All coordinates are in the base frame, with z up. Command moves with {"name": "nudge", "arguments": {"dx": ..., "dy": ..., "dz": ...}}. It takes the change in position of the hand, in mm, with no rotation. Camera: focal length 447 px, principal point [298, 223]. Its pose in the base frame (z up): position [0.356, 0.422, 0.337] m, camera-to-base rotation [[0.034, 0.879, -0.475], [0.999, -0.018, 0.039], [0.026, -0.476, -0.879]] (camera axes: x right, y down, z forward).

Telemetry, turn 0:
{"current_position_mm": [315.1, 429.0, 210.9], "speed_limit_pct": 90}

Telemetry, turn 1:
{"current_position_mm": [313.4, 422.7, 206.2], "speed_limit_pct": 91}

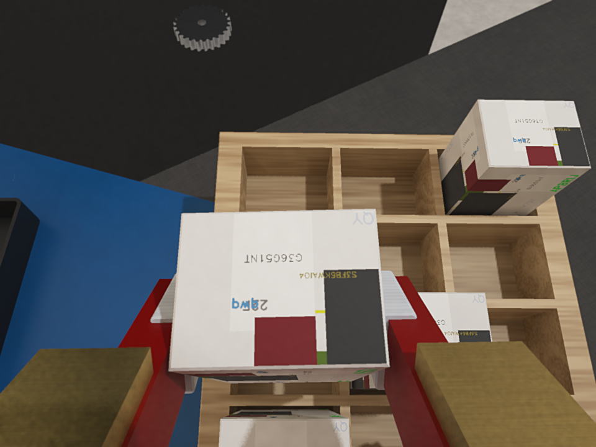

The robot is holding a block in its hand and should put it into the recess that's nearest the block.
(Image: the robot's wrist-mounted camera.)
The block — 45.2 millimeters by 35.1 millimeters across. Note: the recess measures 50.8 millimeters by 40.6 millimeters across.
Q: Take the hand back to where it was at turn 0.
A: {"name": "nudge", "arguments": {"dx": 1.7, "dy": 6.3, "dz": 4.7}}
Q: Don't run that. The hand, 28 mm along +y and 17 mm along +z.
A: {"name": "nudge", "arguments": {"dx": 0.0, "dy": 28.0, "dz": 17.0}}
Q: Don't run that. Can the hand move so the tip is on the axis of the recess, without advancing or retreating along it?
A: {"name": "nudge", "arguments": {"dx": 1.9, "dy": -2.3, "dz": -0.3}}
